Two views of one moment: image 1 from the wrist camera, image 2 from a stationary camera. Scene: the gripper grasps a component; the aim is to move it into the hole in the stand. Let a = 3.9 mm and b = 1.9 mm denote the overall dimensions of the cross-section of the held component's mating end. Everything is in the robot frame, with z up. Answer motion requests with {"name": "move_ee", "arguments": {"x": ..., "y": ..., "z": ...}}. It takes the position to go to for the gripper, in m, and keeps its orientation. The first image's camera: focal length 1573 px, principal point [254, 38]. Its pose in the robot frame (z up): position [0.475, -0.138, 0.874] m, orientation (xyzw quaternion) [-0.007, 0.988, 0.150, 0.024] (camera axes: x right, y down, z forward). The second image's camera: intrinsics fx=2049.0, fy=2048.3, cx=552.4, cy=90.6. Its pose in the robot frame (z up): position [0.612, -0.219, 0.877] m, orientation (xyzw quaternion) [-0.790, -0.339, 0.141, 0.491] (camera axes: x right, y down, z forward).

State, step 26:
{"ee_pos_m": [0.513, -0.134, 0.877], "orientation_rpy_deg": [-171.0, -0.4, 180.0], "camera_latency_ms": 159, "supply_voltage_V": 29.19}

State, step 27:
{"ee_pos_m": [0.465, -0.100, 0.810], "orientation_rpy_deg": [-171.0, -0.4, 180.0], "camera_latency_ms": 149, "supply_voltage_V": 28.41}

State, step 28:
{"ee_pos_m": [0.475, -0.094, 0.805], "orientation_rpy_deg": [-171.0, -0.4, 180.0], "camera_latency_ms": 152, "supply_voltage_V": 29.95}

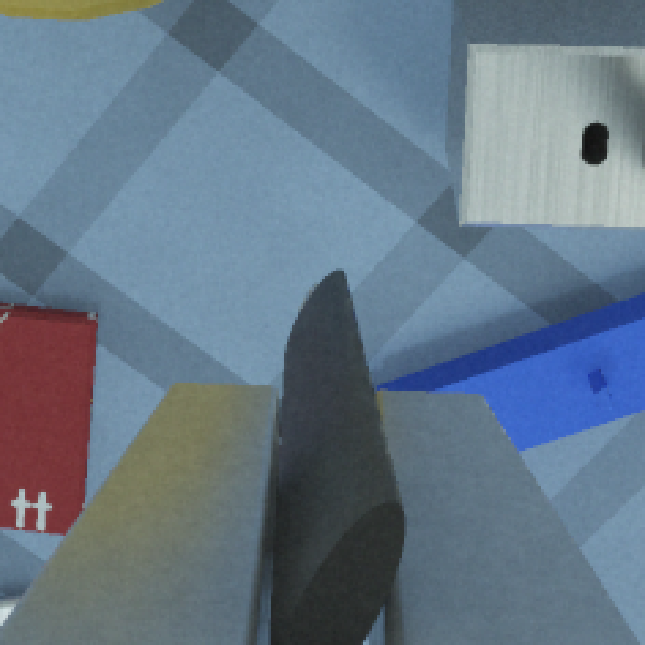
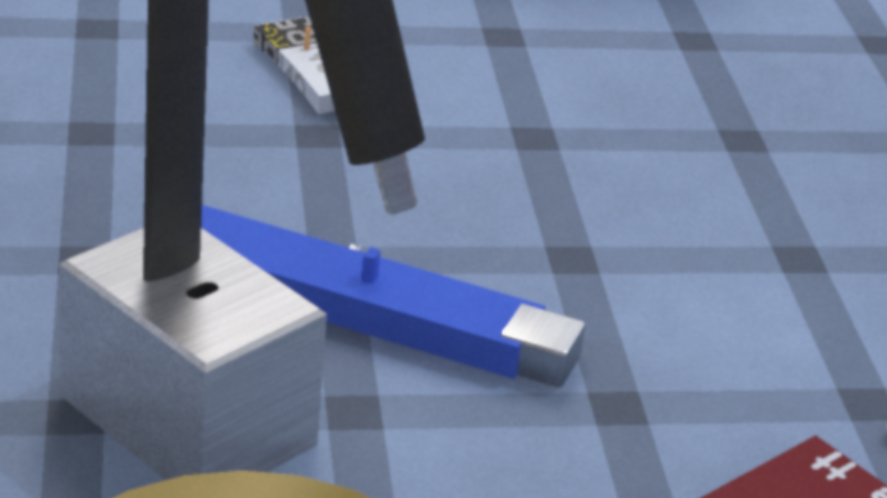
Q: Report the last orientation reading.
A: [-171.0, -0.4, 180.0]
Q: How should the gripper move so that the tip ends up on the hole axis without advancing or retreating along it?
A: {"name": "move_ee", "arguments": {"x": 0.448, "y": -0.100, "z": 0.805}}
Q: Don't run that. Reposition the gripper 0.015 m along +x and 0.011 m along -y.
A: {"name": "move_ee", "arguments": {"x": 0.490, "y": -0.105, "z": 0.805}}
